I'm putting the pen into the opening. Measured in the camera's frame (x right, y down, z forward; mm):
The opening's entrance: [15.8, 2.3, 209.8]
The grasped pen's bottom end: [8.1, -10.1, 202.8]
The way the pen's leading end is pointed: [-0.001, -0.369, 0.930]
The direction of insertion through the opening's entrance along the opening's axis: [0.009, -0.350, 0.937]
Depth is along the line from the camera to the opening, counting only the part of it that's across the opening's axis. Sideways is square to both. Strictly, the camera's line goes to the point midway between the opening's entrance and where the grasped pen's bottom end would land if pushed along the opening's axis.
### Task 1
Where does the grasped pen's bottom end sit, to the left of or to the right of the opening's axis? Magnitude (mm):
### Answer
Left, 5.5 mm
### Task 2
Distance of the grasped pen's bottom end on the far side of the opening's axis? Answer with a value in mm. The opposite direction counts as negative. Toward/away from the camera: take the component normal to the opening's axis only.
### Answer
-15.0
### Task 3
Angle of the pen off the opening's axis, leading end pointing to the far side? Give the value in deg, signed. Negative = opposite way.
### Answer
-1
